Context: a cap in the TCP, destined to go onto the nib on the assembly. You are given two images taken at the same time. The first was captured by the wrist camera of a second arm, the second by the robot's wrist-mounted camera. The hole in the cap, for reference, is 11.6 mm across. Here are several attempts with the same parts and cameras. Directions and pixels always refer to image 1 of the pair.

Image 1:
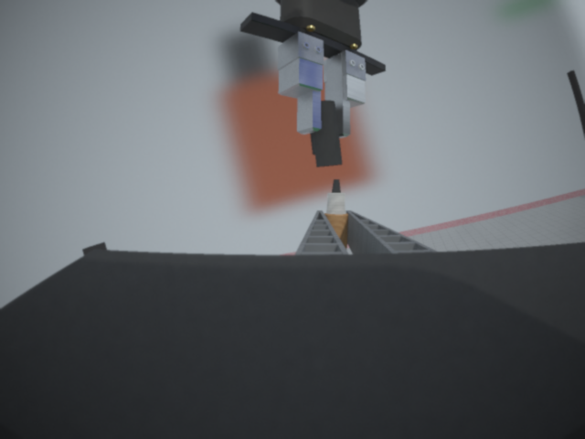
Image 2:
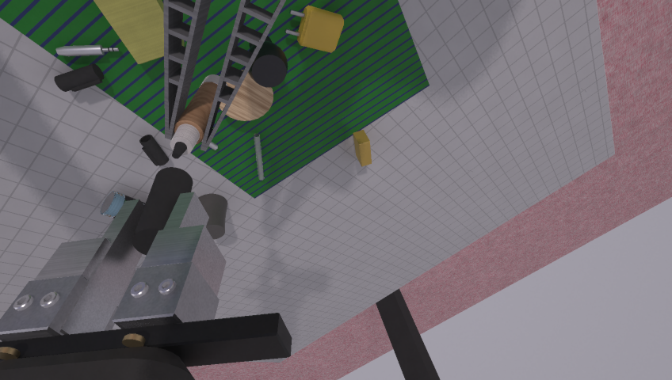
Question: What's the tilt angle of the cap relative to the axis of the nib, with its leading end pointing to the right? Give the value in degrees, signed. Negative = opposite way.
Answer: 7
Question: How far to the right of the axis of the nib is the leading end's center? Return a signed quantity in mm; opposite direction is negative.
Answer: -4.1
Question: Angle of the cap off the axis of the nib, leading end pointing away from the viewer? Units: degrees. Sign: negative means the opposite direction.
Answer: 6
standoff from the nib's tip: 7.9 mm

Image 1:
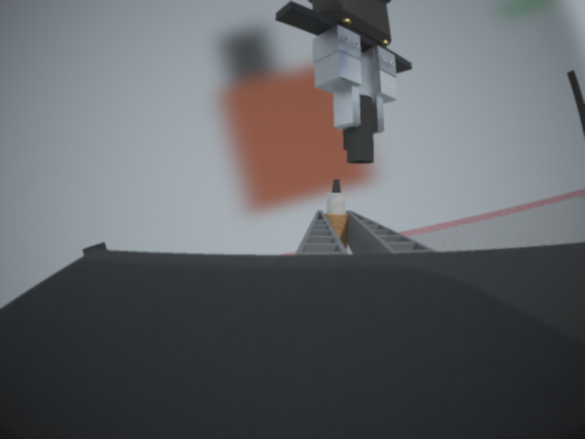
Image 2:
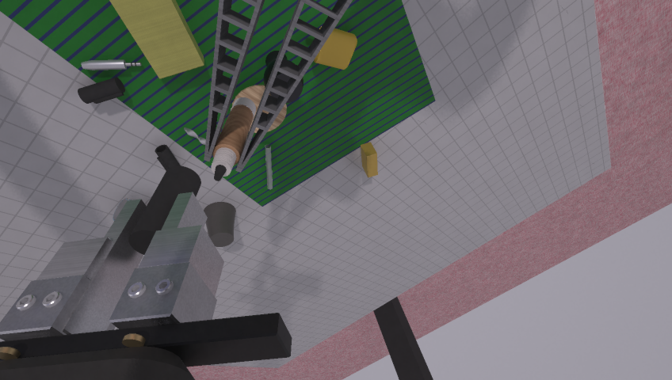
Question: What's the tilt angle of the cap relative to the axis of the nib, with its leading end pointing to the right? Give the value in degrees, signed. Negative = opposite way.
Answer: 1
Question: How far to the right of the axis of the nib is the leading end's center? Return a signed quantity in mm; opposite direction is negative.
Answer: 13.3
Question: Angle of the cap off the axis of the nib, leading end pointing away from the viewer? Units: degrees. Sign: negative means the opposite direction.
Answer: -1
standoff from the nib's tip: 9.8 mm

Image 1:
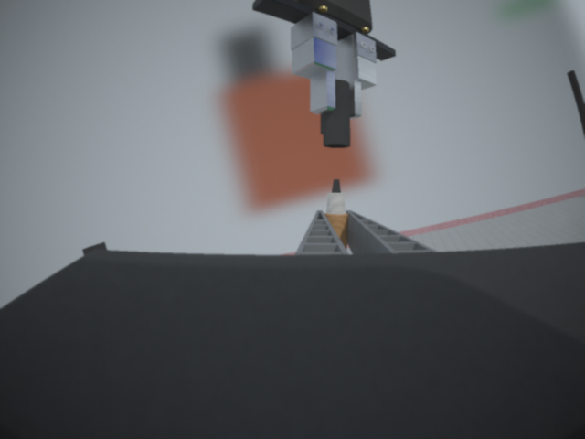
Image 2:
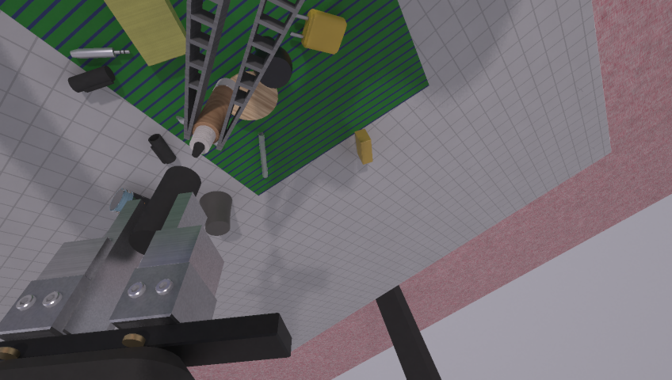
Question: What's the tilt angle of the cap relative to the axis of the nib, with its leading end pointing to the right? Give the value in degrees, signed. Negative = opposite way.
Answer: 0
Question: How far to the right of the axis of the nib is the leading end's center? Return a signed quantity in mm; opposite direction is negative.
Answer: 0.0
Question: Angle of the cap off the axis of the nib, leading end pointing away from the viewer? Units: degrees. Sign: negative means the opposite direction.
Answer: 0
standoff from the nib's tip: 18.5 mm
